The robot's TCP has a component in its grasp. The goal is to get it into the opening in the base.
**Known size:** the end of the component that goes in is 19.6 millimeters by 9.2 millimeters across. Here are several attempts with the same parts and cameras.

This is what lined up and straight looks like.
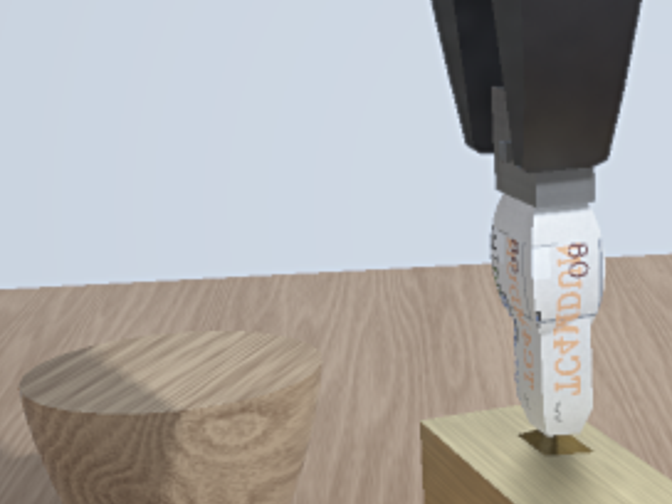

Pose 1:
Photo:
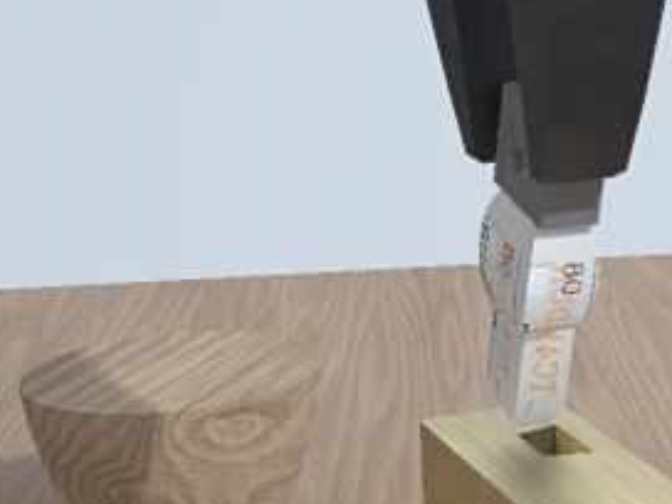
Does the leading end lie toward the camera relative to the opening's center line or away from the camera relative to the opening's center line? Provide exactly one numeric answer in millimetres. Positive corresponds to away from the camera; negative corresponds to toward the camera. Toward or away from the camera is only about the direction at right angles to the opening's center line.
5.7
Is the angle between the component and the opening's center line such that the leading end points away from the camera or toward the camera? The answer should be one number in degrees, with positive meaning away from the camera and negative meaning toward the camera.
14
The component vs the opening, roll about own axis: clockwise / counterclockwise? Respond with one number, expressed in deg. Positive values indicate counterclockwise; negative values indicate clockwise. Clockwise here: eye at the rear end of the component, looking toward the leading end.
3
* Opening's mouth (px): (552, 441)

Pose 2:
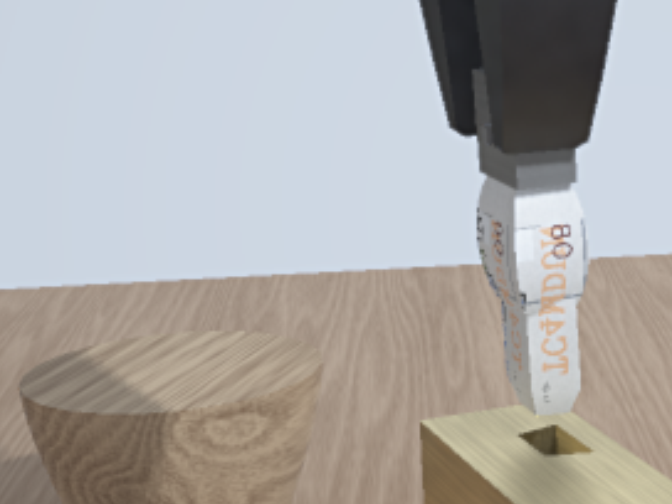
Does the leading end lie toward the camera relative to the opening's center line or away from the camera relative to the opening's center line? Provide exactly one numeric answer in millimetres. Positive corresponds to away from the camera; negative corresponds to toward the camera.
2.3
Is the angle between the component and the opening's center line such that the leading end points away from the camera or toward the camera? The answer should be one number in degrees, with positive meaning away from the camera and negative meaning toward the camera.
1
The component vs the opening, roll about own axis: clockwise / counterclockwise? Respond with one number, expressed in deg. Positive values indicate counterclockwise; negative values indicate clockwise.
-1
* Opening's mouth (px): (552, 441)

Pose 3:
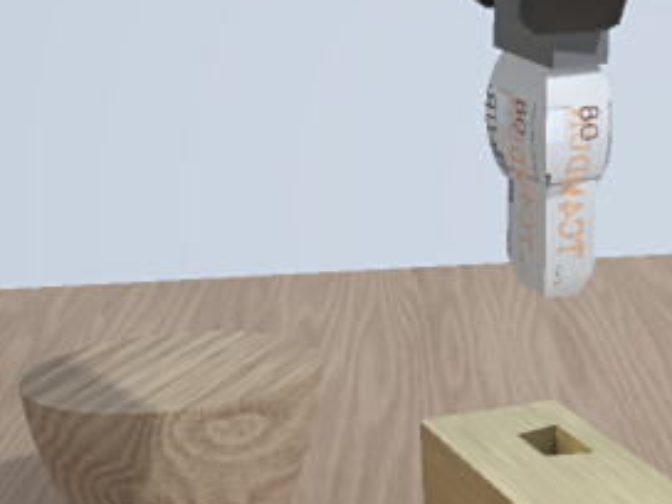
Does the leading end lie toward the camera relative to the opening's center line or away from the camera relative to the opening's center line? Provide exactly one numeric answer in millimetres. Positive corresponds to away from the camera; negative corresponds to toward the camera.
1.9
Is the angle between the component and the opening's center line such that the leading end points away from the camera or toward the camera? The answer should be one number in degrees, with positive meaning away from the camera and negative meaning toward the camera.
6
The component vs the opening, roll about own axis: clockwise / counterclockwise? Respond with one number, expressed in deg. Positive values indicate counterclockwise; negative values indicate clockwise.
9
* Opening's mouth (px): (552, 441)

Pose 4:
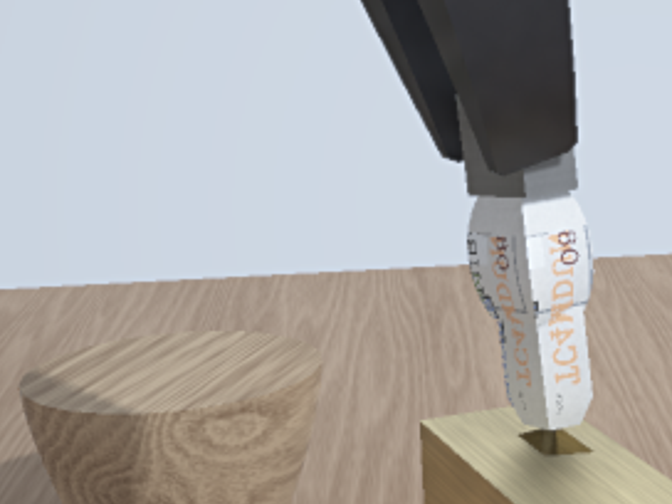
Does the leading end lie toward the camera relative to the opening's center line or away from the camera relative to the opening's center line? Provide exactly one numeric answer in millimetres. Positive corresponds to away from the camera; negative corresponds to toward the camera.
2.0
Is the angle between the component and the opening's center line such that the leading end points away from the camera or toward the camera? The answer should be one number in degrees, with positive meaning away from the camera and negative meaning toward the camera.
-5
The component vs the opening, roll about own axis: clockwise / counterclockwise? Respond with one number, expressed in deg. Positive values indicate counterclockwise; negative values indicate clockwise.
11
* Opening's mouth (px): (552, 441)

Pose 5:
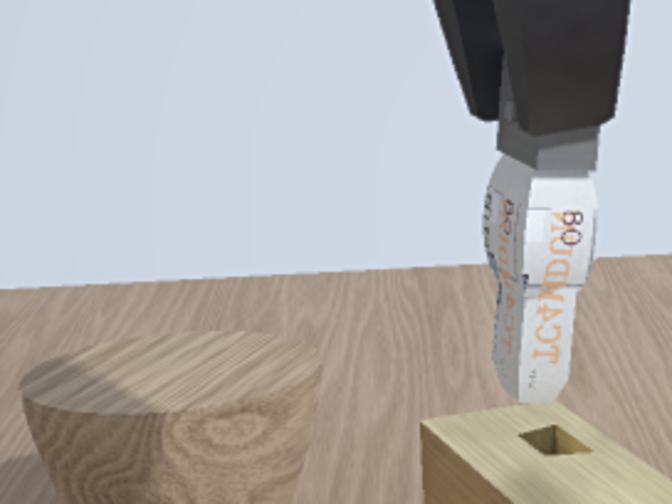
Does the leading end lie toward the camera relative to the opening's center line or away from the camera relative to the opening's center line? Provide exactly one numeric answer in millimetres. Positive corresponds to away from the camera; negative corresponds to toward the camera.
-2.3
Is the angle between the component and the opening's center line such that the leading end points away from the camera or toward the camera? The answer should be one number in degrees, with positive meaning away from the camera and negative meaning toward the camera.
0
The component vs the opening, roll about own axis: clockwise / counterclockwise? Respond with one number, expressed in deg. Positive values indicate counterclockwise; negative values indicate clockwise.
0
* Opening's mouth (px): (552, 441)

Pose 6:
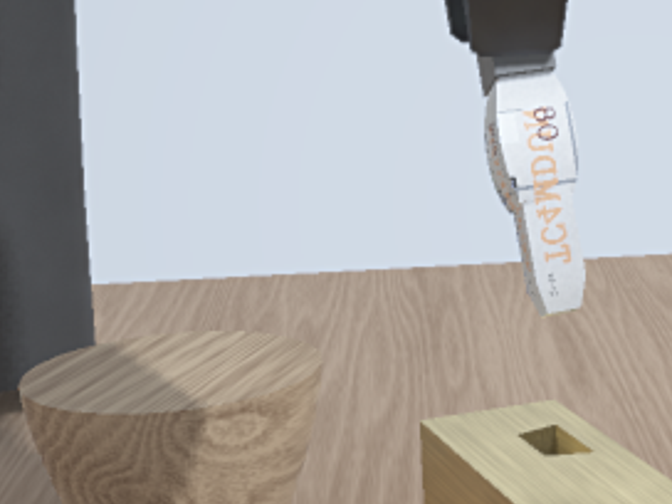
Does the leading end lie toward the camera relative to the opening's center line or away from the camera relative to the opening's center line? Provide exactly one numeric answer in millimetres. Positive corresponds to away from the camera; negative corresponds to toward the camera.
0.7
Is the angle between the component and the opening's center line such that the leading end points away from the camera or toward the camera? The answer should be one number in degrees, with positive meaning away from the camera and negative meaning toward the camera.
-17
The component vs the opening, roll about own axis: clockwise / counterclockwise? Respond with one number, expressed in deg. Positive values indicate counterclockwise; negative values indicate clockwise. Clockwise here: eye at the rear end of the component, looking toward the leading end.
-12
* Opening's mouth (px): (552, 441)
